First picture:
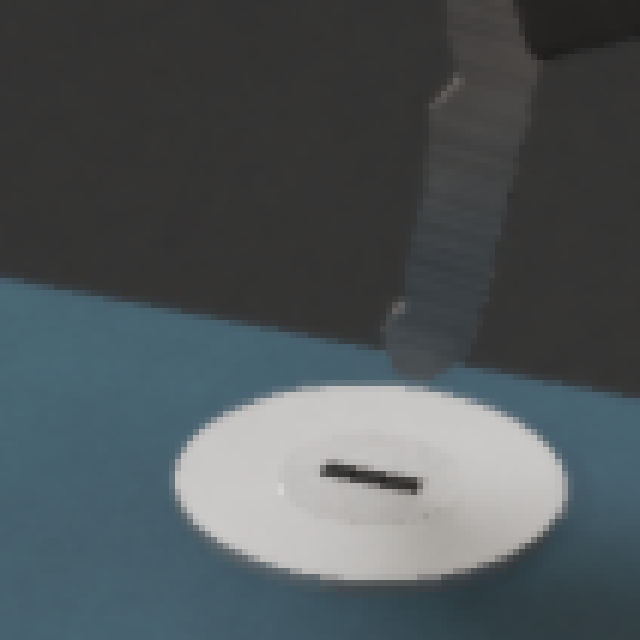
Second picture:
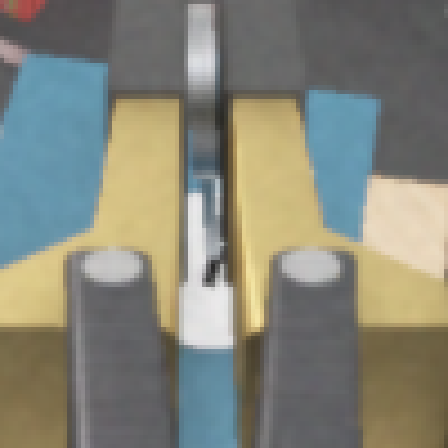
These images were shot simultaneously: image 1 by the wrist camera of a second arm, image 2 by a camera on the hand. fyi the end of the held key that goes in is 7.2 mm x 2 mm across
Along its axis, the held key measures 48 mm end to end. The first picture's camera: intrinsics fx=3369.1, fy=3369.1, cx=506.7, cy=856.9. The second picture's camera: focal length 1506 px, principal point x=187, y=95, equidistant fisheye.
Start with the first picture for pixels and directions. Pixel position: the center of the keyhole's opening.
x=371, y=478
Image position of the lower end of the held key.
x=413, y=372
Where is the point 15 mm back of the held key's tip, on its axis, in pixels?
x=456, y=183
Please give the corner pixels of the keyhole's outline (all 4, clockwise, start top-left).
x=327, y=461, x=425, y=481, x=415, y=495, x=316, y=475
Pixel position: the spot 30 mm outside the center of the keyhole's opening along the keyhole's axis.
x=379, y=79
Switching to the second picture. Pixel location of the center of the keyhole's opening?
x=212, y=266
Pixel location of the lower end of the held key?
x=212, y=245
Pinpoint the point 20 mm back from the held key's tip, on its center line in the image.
x=208, y=171
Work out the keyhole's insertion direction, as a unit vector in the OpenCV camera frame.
[0.00, 0.68, 0.73]
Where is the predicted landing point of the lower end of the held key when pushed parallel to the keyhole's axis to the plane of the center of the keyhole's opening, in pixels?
x=211, y=282
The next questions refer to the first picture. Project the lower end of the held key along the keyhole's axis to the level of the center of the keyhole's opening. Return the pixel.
x=410, y=483
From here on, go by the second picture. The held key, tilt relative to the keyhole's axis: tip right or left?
right
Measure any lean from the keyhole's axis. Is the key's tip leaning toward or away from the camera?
It's leaning away from the camera.
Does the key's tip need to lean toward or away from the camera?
It needs to lean toward the camera.
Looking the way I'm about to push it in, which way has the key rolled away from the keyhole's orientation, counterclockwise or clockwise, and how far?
Counterclockwise, 10°.
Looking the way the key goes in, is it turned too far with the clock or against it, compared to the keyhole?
Against it
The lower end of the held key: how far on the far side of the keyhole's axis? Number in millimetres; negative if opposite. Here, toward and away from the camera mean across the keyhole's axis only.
-2.8
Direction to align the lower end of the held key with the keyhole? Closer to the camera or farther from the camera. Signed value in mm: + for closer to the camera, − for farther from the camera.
-2.8
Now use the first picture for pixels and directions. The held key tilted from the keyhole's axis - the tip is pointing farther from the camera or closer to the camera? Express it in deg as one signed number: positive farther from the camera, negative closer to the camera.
4
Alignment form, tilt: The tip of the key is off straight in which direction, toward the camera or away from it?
The tip is off straight by 4° away from the camera.
